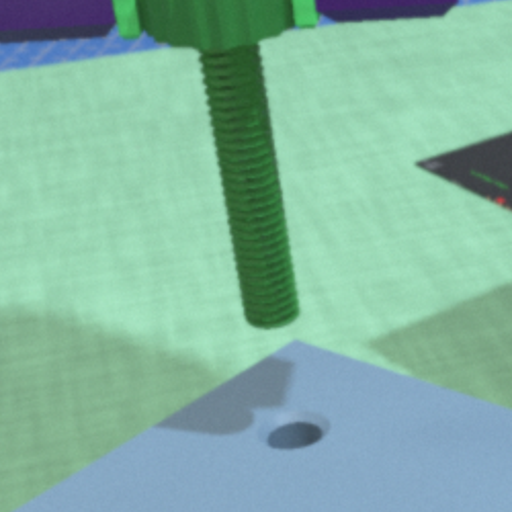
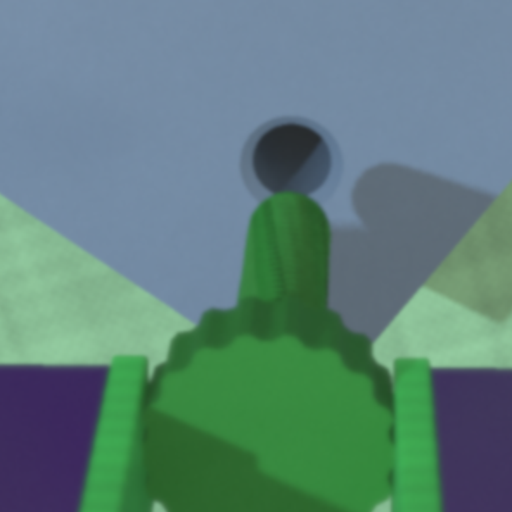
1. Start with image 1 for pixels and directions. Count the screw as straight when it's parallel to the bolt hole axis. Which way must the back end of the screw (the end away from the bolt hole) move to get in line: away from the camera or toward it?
Away from the camera
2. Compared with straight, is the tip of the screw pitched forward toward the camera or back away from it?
The tip is pitched back away from the camera.
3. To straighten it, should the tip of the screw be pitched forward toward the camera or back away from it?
The tip should be pitched forward toward the camera.
